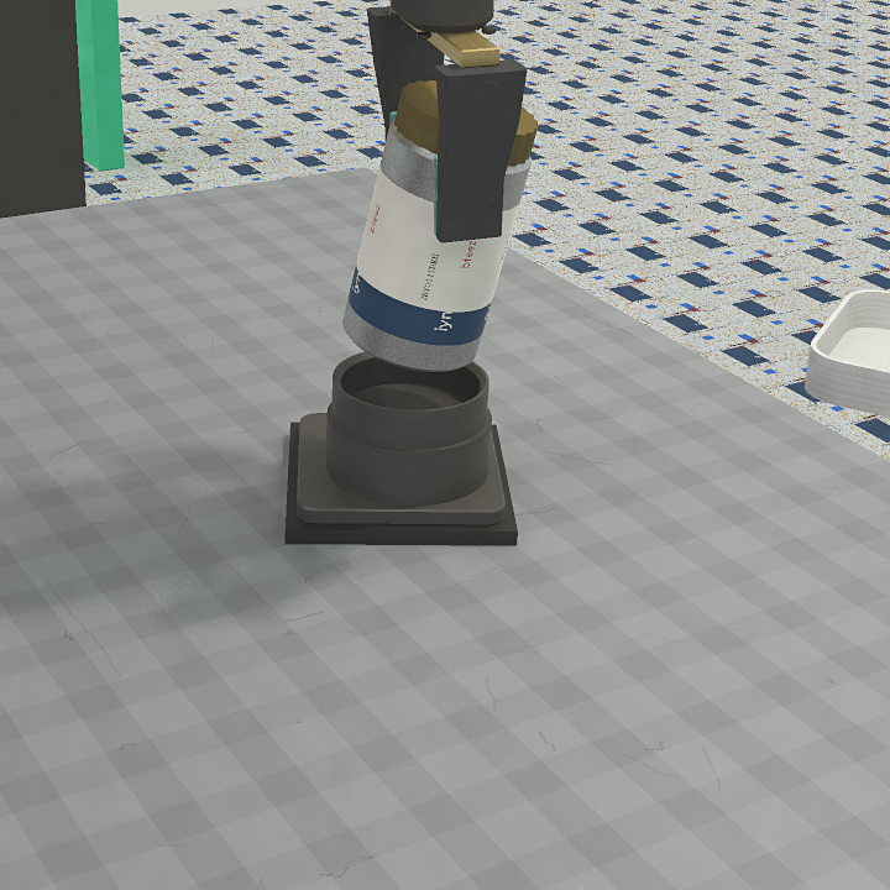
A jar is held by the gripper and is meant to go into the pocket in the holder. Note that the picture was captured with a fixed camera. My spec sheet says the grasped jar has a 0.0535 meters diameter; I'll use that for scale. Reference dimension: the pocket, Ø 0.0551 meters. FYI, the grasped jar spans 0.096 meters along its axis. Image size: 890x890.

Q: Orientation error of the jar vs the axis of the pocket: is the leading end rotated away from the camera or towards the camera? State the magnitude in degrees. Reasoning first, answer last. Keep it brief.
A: Leading end at (408, 340)
30 mm back along its center line: (427, 271)
If it were straight, that would be at (411, 267)
The difference has a component of 1.4 px towards the camera
At about 0.93 px/mm, that's 1.4 / 0.93 = 1.5 mm
Its tail end leans asin(1.5 / 30) = 3° that way, so its leading end points away from the camera
Final answer: Away, 3°
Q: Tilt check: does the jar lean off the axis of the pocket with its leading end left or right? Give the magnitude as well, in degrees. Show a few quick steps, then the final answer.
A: Leading end at (408, 340)
30 mm back along its center line: (427, 271)
If it were straight, that would be at (411, 267)
The difference has a component of 15.7 px right
At about 2.64 px/mm, that's 15.7 / 2.64 = 5.9 mm
Its tail end leans asin(5.9 / 30) = 11° that way, so its leading end points left
Final answer: Left, 11°
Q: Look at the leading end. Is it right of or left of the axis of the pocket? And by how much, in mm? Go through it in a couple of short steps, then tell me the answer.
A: Leading end at (408, 340), pocket at (411, 377)
Gap along the axis ≈ 16.8 mm
Pushed straight in, it lands at (407, 379)
Its miss has a component of 3.5 px left
Scale that way ≈ 2.55 px/mm
Offset = 3.5 / 2.55 = 1.4 mm
Final answer: Left, 1.4 mm
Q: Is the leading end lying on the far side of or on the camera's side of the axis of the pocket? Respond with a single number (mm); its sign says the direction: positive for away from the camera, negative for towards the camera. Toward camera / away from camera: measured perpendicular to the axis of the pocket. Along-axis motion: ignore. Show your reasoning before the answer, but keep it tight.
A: Leading end at (408, 340), pocket at (411, 377)
Gap along the axis ≈ 16.8 mm
Pushed straight in, it lands at (407, 379)
Its miss has a component of 2.1 px towards the camera
Scale that way ≈ 1.05 px/mm
Offset = 2.1 / 1.05 = 2.0 mm
Final answer: -2.0
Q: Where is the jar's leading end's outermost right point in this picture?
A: (470, 353)
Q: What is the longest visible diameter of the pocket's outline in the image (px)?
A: 139 px
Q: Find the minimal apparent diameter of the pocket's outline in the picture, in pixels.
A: 57 px
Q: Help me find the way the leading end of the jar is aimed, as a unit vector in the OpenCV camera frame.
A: [-0.24, 0.84, 0.48]
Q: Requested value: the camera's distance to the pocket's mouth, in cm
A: 65.9 cm
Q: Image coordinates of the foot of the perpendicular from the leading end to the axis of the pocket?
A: (412, 338)
